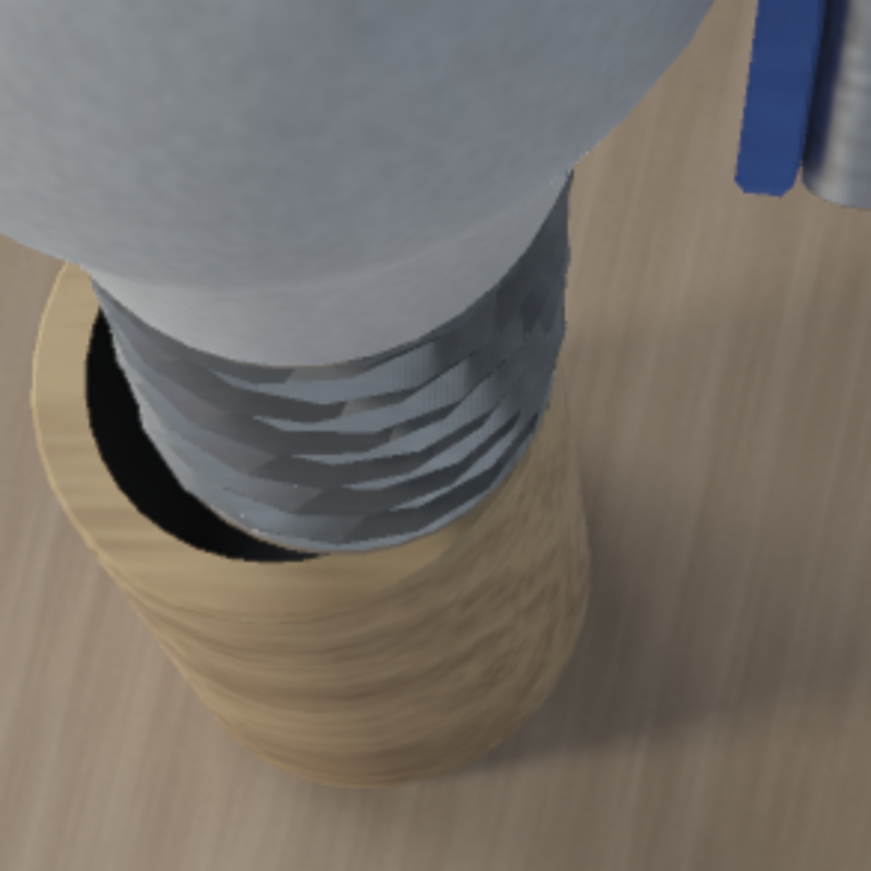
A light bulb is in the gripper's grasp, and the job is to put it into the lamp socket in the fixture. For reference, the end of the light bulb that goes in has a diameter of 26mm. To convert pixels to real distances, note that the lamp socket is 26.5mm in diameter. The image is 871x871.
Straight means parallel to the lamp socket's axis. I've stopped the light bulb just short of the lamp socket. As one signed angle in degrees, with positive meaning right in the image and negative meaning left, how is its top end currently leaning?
4°
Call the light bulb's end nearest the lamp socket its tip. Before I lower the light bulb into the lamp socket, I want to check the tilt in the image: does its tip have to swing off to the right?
Yes
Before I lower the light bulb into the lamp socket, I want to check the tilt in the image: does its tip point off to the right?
No
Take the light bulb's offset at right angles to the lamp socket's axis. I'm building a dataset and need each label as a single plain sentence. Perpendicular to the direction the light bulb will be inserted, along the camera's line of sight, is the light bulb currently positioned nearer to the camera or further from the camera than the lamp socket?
It is positioned nearer to the camera.
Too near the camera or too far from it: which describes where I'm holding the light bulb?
Too near the camera.
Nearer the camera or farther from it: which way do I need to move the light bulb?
Farther from it.
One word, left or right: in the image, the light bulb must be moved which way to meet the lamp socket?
left
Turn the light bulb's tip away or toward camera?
toward
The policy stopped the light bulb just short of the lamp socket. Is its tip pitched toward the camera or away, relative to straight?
Its tip is pitched away from the camera.
